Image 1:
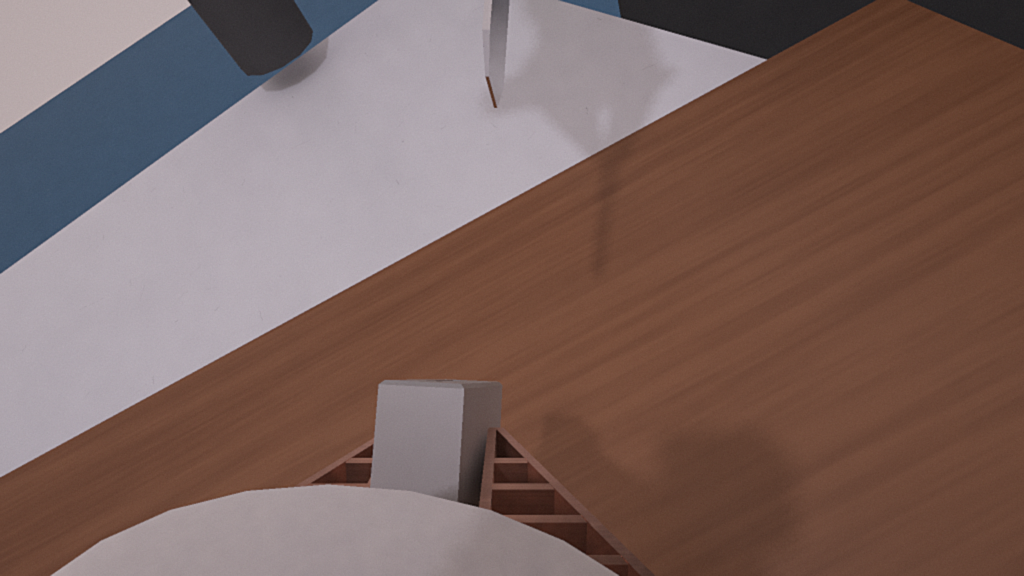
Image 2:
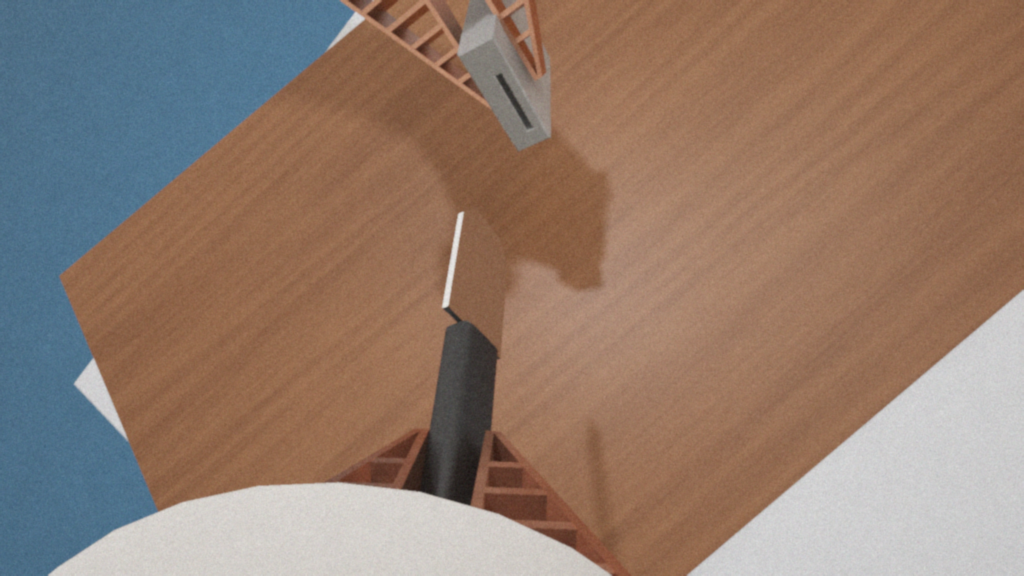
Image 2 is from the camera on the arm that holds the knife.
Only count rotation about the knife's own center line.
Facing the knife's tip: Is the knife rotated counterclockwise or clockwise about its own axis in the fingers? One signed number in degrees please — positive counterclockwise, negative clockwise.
-30
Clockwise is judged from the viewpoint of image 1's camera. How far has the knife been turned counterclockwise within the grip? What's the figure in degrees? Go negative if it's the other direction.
-30
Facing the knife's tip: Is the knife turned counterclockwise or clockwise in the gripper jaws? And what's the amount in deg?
30° clockwise
